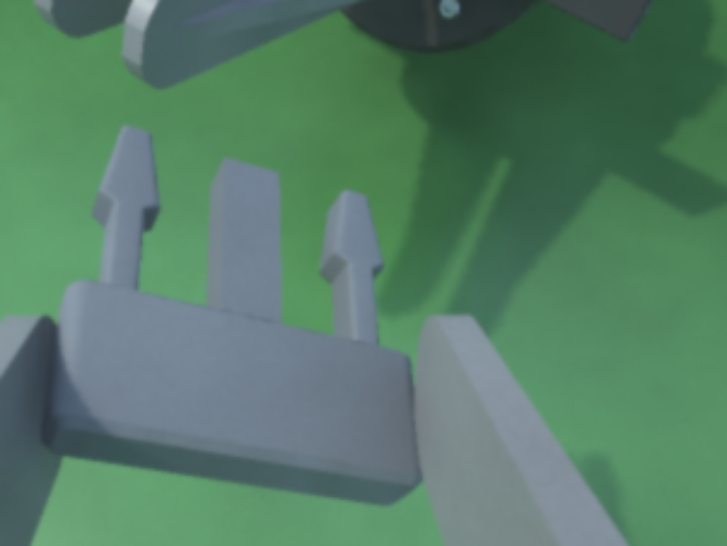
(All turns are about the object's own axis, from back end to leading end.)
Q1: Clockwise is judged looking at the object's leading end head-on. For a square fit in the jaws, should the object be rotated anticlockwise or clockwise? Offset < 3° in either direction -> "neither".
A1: clockwise
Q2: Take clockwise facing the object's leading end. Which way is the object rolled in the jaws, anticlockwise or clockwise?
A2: anticlockwise
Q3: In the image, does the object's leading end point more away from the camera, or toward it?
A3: away
